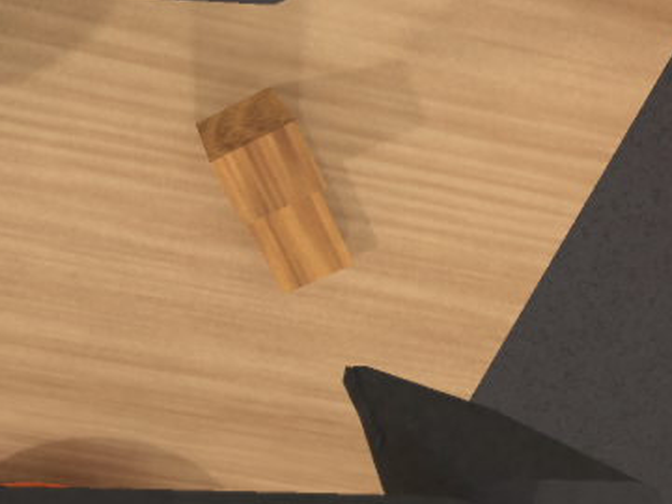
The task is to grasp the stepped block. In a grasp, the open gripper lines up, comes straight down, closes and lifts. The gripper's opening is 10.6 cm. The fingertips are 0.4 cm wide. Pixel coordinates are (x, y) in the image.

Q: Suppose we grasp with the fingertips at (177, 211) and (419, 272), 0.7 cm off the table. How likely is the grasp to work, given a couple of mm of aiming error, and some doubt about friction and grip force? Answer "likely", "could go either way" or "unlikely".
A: could go either way
